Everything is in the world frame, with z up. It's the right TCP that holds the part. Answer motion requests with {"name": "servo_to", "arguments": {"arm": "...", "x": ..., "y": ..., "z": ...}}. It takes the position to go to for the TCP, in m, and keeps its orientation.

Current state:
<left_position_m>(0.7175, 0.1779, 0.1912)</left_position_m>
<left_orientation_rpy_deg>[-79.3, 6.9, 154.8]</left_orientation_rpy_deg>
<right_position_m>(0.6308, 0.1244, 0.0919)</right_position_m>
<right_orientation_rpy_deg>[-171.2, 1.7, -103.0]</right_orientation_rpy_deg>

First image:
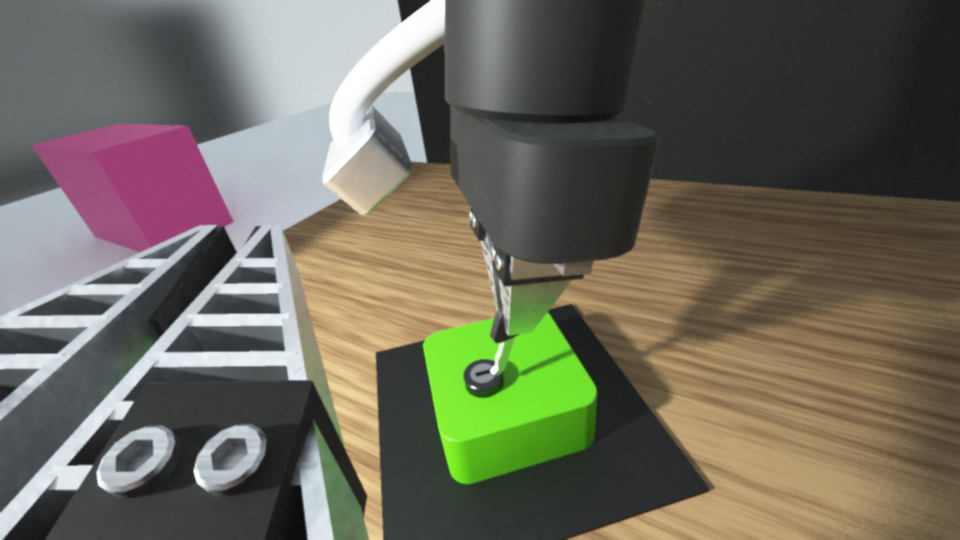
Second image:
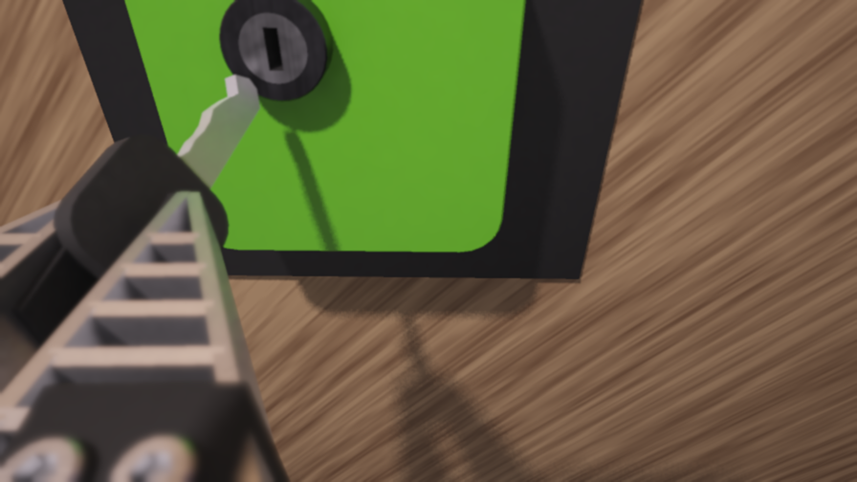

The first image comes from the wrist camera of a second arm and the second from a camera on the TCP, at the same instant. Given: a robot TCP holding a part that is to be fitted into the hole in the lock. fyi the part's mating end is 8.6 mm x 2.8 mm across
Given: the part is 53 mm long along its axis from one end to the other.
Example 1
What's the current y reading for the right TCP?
0.1244 m
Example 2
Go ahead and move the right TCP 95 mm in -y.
{"name": "servo_to", "arguments": {"arm": "right", "x": 0.6308, "y": 0.0294, "z": 0.0919}}
